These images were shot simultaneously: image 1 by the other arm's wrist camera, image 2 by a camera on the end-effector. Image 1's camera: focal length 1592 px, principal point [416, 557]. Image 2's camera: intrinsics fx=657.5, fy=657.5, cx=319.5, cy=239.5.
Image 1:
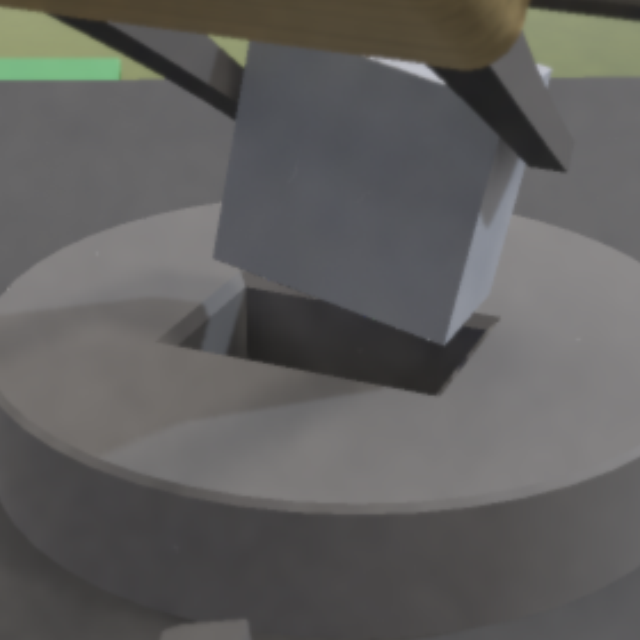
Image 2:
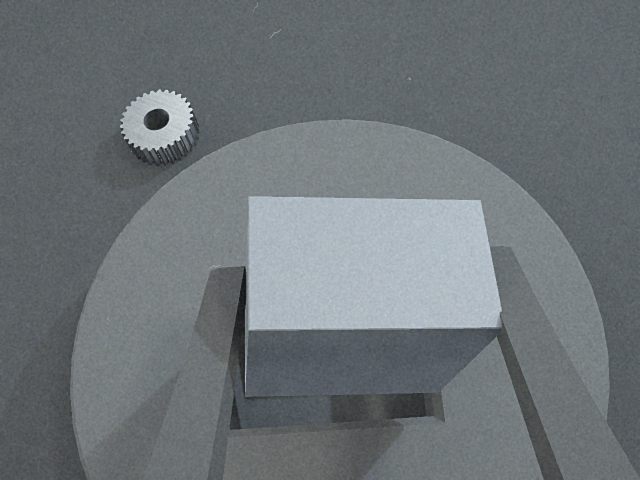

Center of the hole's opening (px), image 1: [332, 329]
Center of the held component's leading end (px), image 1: [354, 277]
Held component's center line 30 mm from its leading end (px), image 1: [392, 106]
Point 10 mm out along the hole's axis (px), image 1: [332, 274]
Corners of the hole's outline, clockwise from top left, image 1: [171, 339], [245, 276], [487, 319], [431, 389]
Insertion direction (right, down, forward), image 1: [-0.03, 0.84, 0.54]
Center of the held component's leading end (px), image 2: [339, 340]
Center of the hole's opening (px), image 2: [326, 357]
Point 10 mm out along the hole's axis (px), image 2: [323, 344]
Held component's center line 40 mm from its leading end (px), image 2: [373, 260]
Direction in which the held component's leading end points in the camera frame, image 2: [-0.11, 0.47, 0.88]
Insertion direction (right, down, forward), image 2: [0.08, 0.43, 0.90]
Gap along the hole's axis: 1.0 cm
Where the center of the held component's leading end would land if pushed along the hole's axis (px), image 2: [341, 352]
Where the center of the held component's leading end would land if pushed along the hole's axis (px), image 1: [353, 331]
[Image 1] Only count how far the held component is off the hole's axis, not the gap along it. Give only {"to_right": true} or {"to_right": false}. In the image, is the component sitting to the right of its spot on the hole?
{"to_right": true}
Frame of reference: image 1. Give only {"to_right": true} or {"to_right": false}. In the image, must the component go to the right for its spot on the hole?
{"to_right": false}
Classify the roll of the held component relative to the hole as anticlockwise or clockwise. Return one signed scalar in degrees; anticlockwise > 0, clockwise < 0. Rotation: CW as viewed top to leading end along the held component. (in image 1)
0
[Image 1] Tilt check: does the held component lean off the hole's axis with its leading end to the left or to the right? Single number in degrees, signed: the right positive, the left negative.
-11
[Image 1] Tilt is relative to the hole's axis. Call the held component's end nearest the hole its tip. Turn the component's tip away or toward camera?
toward
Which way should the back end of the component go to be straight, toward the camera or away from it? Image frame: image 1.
Away from the camera, by 3°.
